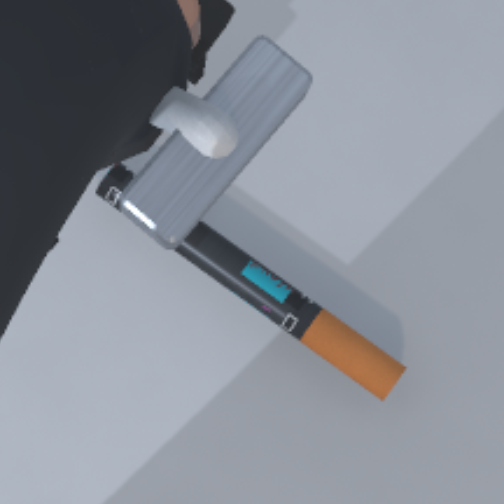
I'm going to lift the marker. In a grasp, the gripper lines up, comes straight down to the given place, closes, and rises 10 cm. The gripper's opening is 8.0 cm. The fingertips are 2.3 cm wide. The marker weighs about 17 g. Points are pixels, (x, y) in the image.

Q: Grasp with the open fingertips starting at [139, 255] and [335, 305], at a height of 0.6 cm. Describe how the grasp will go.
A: A finger hits the marker on the way in.
